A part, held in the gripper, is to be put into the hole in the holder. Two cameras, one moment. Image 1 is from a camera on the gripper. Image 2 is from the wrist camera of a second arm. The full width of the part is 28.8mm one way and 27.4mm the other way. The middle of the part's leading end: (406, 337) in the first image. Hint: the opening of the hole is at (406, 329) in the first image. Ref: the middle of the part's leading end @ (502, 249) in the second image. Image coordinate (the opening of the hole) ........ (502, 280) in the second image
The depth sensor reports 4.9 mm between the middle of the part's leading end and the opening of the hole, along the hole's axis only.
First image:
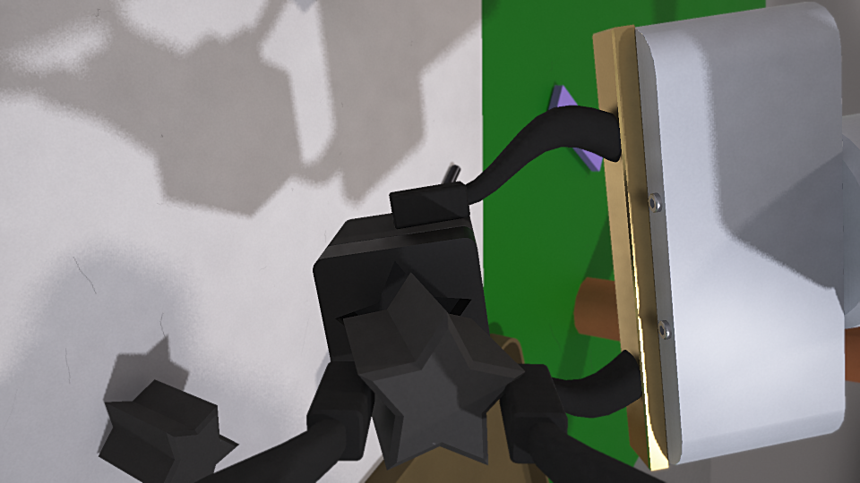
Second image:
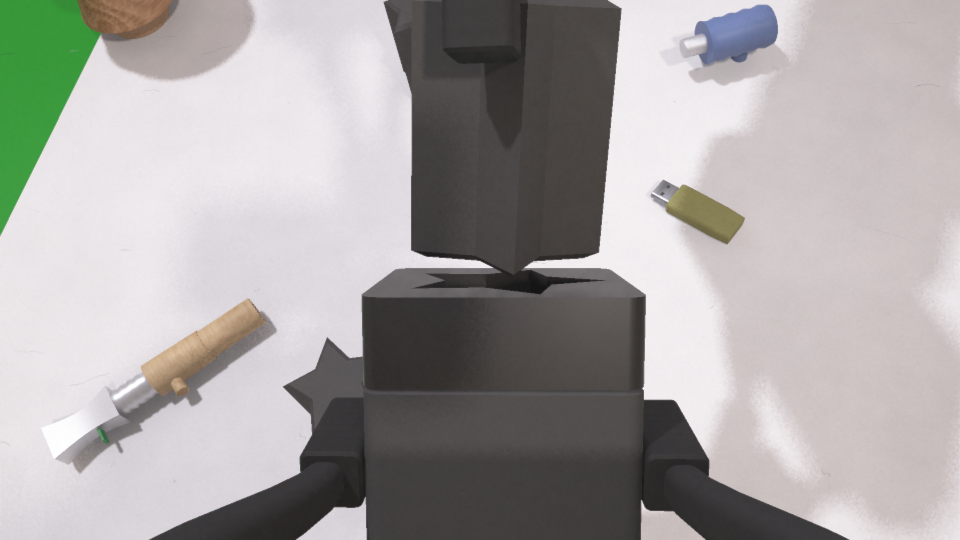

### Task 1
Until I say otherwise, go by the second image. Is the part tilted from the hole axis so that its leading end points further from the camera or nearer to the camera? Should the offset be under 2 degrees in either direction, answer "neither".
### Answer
further
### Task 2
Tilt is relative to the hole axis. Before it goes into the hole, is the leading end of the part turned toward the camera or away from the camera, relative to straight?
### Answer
away
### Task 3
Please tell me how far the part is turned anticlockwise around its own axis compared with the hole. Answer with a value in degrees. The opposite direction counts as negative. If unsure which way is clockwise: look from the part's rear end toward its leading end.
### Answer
-12.3
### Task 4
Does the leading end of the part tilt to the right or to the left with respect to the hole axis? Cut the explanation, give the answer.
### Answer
left
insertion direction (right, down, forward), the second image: [0.00, 0.99, 0.11]
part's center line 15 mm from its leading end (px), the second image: (507, 155)
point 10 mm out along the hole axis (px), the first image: (404, 346)
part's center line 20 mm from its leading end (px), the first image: (423, 367)
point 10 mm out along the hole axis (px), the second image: (502, 217)
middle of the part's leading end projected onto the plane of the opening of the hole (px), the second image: (502, 280)
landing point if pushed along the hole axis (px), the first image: (407, 329)
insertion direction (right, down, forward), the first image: [0.02, -0.22, 0.97]
